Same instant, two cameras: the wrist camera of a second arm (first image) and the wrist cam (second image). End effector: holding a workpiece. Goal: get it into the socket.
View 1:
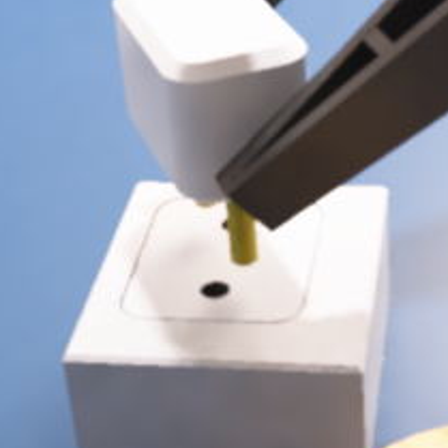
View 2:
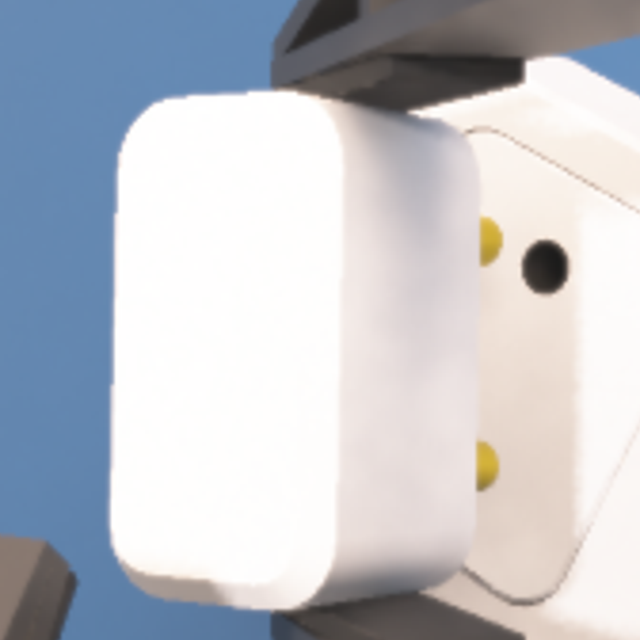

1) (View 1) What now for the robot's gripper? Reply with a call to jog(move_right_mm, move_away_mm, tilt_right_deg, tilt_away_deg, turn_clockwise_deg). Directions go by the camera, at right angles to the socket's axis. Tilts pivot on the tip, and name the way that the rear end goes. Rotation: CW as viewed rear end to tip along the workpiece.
jog(-0.4, -1.1, 0, 0, 28)
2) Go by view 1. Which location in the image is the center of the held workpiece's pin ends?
[225, 231]
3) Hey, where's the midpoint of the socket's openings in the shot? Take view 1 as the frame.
[225, 255]
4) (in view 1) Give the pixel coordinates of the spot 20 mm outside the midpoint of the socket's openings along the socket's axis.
[215, 145]
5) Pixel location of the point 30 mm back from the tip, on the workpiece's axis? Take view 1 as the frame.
[208, 58]
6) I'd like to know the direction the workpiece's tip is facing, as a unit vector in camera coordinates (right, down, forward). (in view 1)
[0.09, 0.85, 0.52]
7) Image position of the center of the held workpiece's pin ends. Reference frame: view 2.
[482, 353]
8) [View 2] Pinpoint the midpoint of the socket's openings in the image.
[499, 364]
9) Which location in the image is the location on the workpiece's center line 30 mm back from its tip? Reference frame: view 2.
[268, 350]
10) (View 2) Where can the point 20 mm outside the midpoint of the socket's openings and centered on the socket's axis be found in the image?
[369, 365]
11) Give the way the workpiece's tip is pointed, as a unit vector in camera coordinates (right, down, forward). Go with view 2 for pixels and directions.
[0.58, 0.04, 0.81]
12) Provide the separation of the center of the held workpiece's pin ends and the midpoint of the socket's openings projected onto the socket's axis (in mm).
3.9 mm
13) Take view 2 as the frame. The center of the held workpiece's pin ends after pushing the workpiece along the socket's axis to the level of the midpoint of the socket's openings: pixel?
[506, 353]
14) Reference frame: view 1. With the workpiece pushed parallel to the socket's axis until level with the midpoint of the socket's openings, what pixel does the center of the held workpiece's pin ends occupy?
[227, 251]
